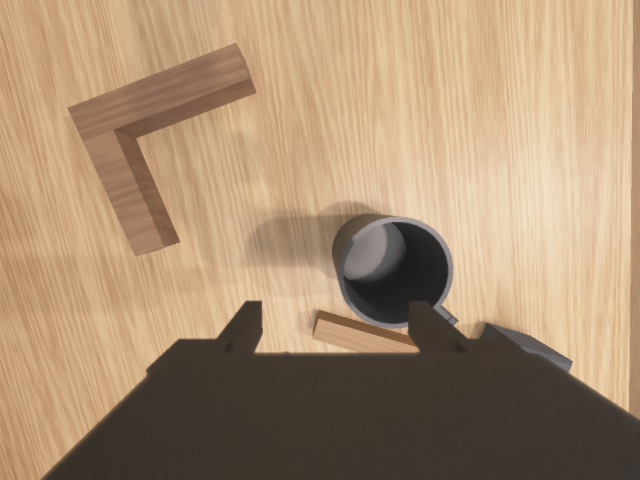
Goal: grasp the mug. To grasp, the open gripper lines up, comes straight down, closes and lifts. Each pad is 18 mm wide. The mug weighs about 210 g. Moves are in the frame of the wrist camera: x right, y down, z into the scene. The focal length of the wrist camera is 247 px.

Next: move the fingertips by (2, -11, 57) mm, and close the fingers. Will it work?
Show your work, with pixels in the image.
Open fingertips: (283, 278) and (383, 278)
Their height above the table: 69 mm
Way in: clear.
The fingers overlap it by 18 mm from their tips.
Width at the pads: 6 mm
Once gripped, the pads press on it about 10° from head-on.
Weight: about 210 g
Center of mass: (383, 263), 41 mm horizontally from the middle of where it's gripped
The pads can hold that.
Answer: Yes.
